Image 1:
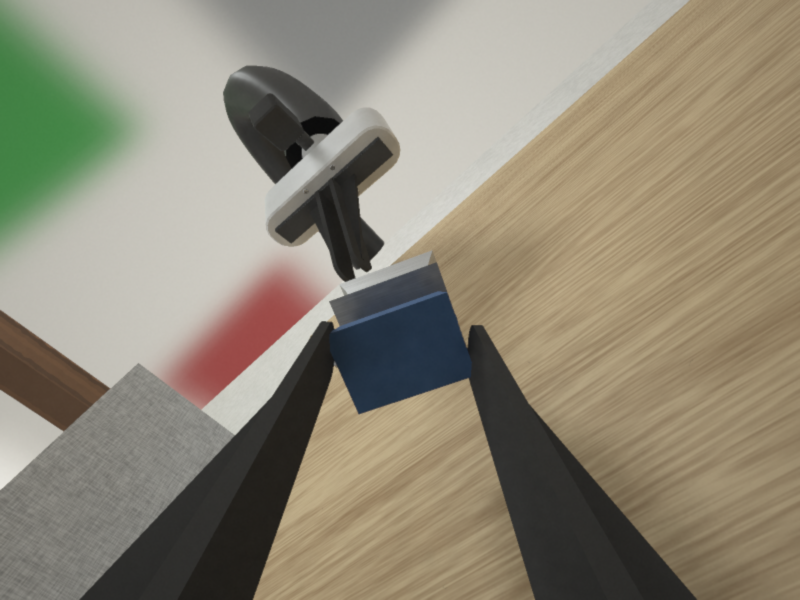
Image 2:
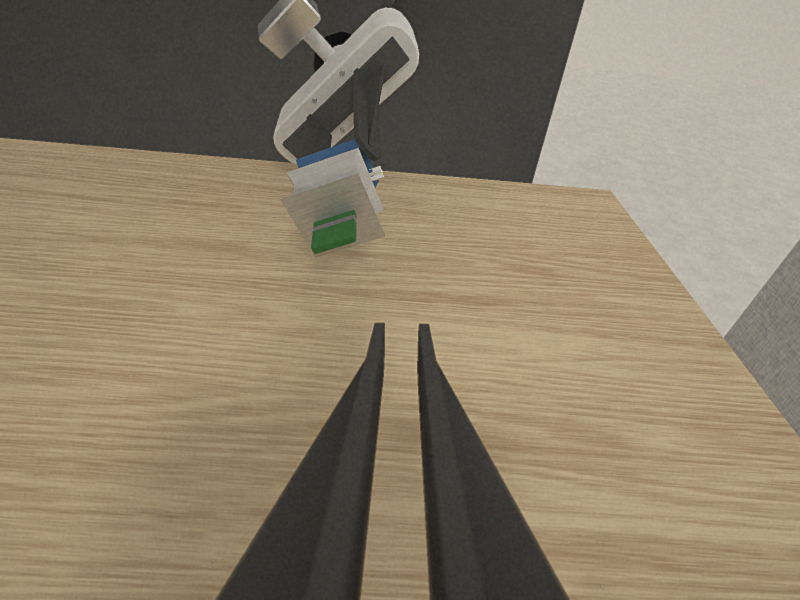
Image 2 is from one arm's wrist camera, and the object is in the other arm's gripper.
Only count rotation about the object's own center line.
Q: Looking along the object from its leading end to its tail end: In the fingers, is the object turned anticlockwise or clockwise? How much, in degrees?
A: Clockwise, 22°

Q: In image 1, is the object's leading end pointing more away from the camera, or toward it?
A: Away

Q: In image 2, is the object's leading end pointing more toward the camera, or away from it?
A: Toward

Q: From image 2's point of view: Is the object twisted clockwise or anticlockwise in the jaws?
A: Clockwise

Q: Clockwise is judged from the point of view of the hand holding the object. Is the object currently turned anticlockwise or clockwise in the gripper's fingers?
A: Anticlockwise
